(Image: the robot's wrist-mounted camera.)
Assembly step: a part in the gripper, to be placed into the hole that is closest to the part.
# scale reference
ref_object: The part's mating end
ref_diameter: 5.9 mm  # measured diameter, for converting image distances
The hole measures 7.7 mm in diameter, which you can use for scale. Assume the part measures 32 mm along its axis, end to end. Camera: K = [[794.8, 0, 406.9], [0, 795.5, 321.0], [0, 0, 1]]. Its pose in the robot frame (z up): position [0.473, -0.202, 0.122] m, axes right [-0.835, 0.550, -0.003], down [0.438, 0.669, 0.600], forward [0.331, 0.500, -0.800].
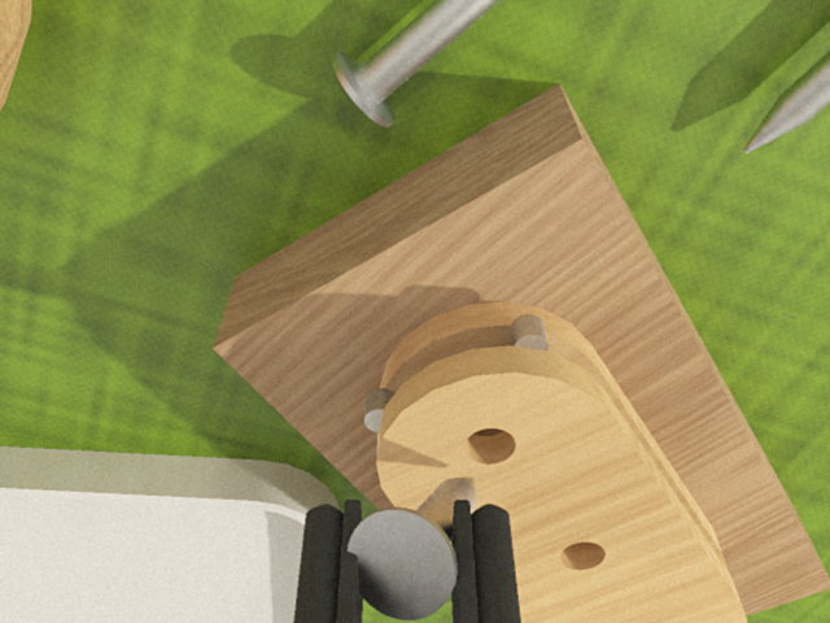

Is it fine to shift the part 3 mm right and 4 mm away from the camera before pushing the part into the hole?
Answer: Not yet. That move goes the wrong way. Tilt the part's rear end 15° right and 32° away from the camera, pivoting on its tip. Move the part 3 mm right and 4 mm towards the camera. Then slide it straight in.

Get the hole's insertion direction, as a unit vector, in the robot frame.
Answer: [0.00, 0.00, -1.00]

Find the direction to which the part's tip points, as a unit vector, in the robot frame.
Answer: [-0.01, 0.57, -0.82]

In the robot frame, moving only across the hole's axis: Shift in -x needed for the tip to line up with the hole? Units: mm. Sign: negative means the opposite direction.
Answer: 5
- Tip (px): (471, 479)
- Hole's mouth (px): (490, 446)
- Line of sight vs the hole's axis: 46°
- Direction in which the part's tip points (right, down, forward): [0.33, -0.11, 0.94]
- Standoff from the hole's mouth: 2 mm
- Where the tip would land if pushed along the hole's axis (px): (470, 467)
